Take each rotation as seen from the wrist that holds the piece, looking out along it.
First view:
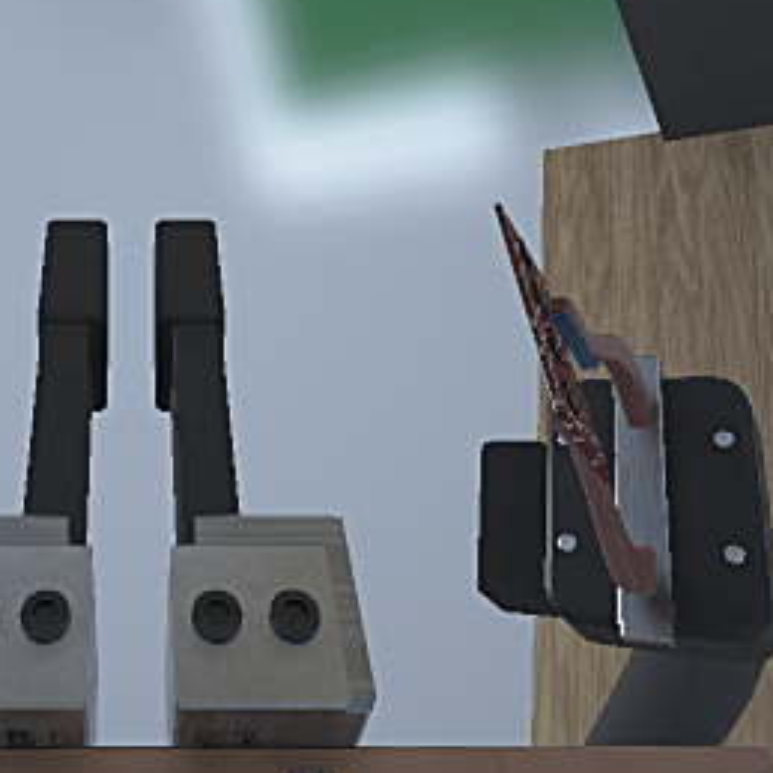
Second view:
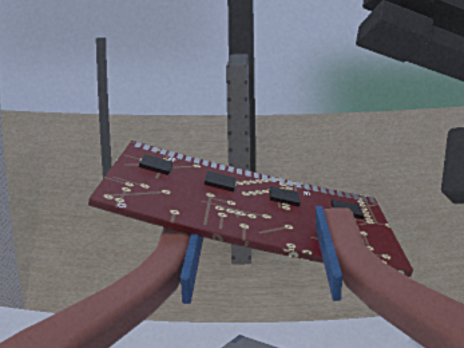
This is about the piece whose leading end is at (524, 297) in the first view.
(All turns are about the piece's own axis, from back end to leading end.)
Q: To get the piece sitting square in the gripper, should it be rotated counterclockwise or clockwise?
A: Counterclockwise

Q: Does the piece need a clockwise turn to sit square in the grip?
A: No

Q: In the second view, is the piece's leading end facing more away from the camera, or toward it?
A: Away
